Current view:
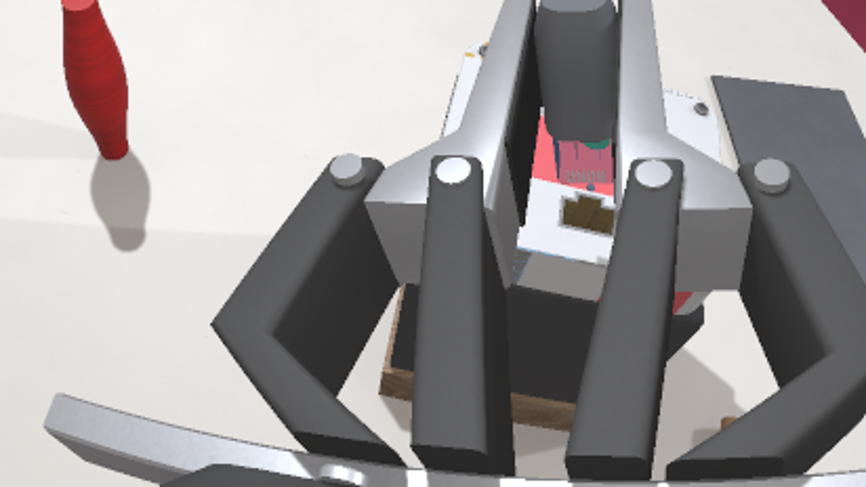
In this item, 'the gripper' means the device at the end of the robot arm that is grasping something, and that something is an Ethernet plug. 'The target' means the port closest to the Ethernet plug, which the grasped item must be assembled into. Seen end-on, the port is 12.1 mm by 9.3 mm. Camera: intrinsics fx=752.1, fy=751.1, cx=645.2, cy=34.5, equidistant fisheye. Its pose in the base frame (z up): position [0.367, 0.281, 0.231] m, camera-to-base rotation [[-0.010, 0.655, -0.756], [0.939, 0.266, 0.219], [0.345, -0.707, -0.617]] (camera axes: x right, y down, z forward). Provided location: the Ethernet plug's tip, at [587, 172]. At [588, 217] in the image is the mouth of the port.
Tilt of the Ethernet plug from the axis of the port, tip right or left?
Right

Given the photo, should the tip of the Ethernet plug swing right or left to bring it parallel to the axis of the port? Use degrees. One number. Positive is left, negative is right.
20.1

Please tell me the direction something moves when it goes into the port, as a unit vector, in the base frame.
[0.00, 0.00, -1.00]

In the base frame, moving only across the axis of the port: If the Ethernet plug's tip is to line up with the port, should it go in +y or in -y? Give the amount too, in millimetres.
+y, 6 mm

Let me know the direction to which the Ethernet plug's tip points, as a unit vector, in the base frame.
[0.05, 0.34, -0.94]

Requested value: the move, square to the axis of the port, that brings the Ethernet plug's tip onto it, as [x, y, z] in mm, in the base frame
[-4.4, 6.4, 0.0]

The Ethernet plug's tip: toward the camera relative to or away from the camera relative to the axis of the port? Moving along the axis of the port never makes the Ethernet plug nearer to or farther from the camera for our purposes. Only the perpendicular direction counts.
Toward

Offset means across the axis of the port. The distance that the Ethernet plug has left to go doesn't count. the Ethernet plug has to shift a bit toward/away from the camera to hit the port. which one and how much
away, 6 mm

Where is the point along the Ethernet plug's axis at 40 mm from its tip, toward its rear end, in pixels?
[575, 13]

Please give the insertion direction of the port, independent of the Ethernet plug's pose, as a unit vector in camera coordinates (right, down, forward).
[-0.34, 0.71, 0.62]

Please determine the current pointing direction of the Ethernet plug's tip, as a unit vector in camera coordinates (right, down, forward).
[0.00, 0.79, 0.61]

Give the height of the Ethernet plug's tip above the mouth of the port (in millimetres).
22 mm

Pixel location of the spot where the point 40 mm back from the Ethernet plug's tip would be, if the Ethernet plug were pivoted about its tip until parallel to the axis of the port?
[657, 33]

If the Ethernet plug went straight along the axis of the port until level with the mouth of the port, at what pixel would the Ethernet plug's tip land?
[560, 226]

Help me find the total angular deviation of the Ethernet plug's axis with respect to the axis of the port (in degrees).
20.4°
